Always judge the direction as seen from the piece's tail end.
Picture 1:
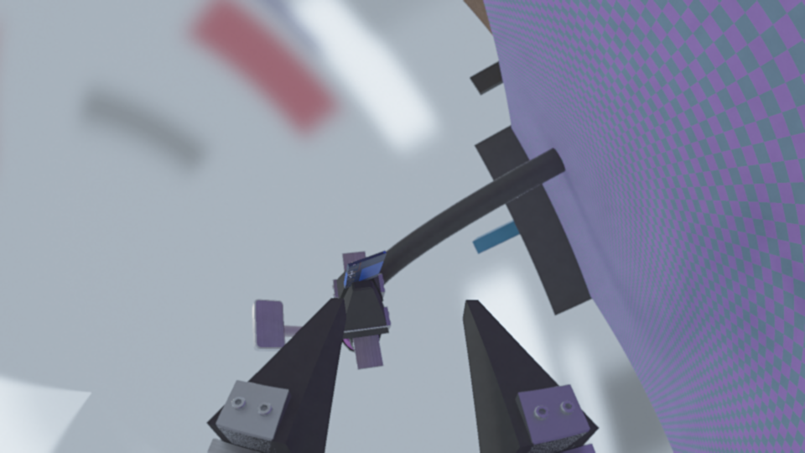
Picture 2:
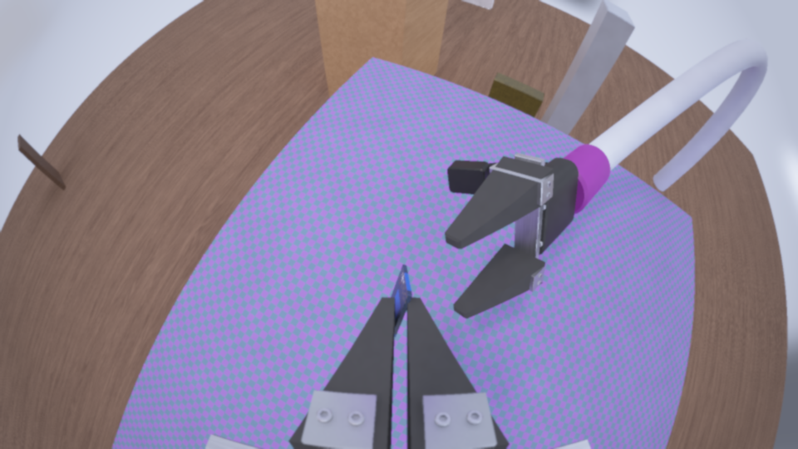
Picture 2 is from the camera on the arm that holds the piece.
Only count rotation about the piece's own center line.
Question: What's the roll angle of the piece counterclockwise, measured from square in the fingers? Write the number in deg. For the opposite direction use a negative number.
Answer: -18
